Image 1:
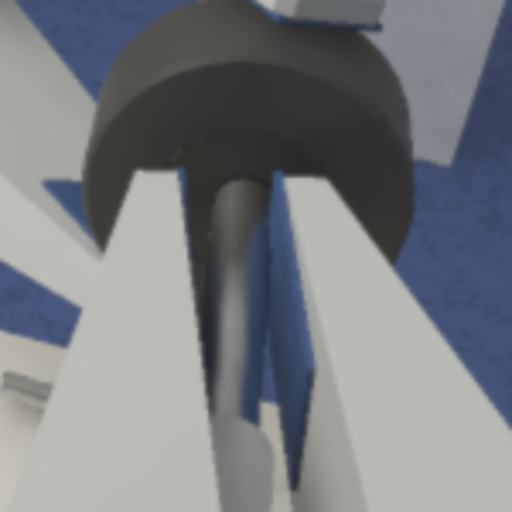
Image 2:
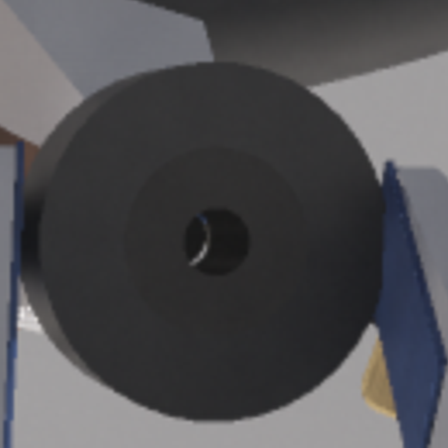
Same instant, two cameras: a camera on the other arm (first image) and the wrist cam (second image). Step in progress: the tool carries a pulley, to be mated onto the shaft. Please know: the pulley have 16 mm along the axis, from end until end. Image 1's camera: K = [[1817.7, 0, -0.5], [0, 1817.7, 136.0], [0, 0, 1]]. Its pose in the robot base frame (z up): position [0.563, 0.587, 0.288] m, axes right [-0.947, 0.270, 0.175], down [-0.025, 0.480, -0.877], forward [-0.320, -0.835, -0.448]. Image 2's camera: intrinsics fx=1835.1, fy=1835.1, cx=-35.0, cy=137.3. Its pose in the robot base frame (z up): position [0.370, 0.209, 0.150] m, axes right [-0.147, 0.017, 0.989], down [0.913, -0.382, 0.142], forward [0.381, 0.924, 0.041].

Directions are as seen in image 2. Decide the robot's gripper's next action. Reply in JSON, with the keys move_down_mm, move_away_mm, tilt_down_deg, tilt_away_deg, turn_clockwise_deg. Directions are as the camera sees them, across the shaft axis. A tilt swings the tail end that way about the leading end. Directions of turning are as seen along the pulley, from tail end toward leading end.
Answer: {"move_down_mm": 0.1, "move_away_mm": 0.1, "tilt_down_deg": 0, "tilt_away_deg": 0, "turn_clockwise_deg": 0}
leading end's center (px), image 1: x=245, y=201
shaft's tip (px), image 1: x=244, y=204
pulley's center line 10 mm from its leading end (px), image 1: x=248, y=158
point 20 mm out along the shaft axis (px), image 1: x=251, y=121
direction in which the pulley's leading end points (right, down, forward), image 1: [-0.16, 0.52, -0.84]
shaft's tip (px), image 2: x=177, y=236
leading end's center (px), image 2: x=178, y=235
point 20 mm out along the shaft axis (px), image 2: x=224, y=243
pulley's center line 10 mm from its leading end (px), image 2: x=201, y=239
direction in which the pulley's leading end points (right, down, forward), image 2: [-0.15, 0.01, 0.99]
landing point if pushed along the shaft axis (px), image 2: x=176, y=235
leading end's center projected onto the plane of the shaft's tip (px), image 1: x=244, y=205
